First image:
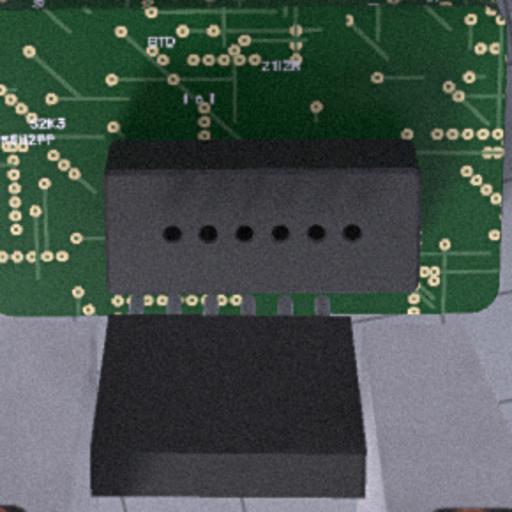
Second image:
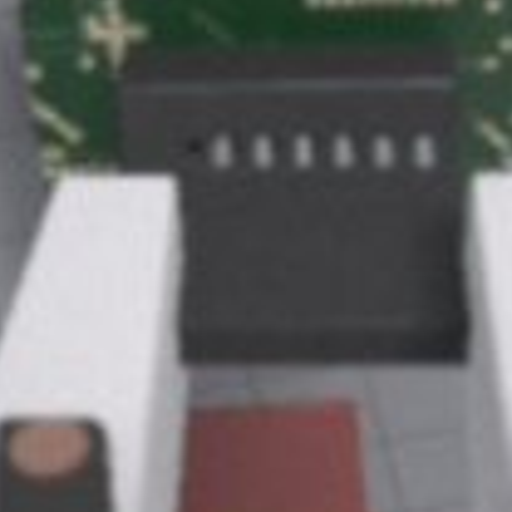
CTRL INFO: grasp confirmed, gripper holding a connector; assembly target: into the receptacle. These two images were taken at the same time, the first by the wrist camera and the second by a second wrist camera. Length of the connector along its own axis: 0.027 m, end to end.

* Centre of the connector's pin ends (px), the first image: (229, 300)
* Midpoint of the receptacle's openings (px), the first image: (262, 233)
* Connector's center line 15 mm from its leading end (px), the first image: (228, 389)
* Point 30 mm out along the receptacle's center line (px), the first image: (268, 410)
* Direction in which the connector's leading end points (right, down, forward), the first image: [0.00, -0.24, 0.97]
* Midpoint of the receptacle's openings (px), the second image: (288, 147)
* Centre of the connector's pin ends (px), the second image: (322, 144)
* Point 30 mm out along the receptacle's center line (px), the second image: (283, 363)
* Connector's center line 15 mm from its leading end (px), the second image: (323, 248)
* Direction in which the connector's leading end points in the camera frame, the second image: [0.00, -0.65, 0.76]
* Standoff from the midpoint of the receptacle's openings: 6 mm
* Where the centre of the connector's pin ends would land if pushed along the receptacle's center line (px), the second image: (322, 109)
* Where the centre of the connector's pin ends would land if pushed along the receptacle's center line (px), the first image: (229, 271)
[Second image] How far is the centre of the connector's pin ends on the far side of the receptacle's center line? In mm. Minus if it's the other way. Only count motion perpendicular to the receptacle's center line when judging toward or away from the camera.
-4
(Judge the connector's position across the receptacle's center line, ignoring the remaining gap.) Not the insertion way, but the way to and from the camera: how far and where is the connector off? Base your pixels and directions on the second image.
4 mm too close to the camera
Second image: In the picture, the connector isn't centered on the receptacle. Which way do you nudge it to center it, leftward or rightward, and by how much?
Leftward, 3 mm
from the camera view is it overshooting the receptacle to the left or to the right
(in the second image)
to the right
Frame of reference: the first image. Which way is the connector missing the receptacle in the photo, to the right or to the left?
It's missing it to the left.
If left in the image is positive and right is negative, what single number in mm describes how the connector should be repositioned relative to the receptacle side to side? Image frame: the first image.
-3 mm
